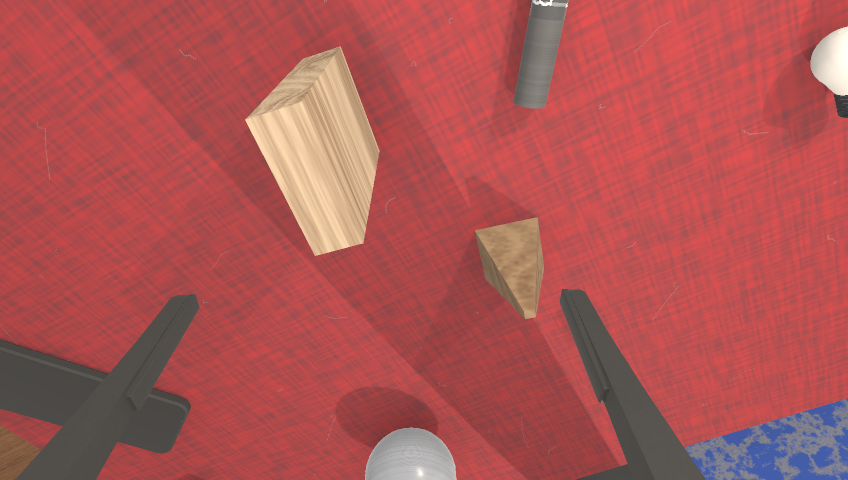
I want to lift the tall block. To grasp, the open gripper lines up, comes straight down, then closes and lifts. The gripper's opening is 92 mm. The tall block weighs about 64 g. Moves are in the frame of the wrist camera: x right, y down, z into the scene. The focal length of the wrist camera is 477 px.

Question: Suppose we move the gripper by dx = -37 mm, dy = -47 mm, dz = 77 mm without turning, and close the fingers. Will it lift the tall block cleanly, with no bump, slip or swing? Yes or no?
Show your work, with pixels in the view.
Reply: Open fingertips: [198, 163] and [419, 160]
Their height above the table: 63 mm
Way in: clear.
The fingers overlap it by 31 mm from their tips.
Width at the pads: 24 mm
Once gripped, the pads press on it about 10° from head-on.
Weight: about 64 g
Center of mass: [329, 139], 4 mm horizontally from the middle of where it's gripped
The pads can hold that.
Answer: Yes

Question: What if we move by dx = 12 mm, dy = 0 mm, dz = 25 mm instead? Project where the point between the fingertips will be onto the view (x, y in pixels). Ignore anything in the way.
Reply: [425, 287]

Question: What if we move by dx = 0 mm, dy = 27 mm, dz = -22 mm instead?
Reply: [369, 441]

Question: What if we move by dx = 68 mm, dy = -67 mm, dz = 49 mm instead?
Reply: [582, 94]

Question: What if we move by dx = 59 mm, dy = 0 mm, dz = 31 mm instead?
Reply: [574, 286]
